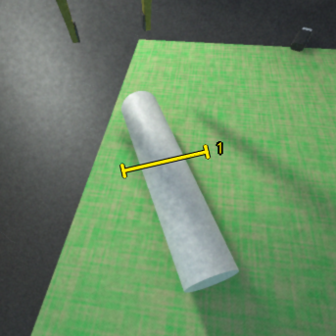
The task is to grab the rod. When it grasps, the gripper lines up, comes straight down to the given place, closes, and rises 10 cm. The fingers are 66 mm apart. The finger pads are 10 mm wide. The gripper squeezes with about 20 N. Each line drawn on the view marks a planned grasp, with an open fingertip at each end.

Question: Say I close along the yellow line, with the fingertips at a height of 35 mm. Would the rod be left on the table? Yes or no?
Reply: Yes
